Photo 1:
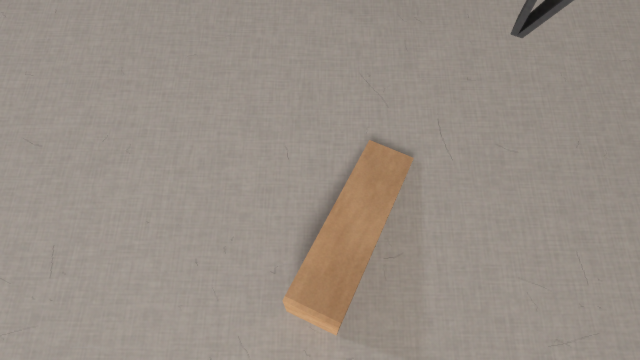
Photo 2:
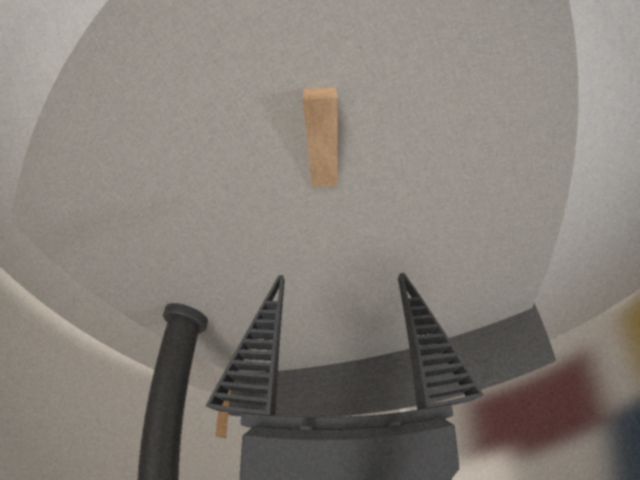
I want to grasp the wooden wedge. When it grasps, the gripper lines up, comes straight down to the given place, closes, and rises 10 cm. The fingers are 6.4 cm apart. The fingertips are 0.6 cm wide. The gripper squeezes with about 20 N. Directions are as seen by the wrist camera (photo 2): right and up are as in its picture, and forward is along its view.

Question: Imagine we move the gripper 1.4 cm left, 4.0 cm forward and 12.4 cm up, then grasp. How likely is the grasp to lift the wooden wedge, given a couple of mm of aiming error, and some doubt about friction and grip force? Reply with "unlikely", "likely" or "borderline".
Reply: likely
